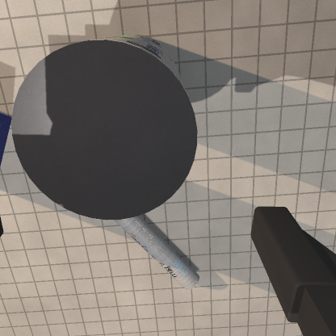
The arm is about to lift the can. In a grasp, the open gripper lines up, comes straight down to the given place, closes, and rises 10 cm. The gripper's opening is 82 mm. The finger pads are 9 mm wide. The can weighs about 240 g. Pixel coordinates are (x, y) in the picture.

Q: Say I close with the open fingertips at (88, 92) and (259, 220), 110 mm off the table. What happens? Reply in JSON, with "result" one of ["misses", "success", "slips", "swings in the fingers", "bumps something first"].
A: {"result": "bumps something first"}
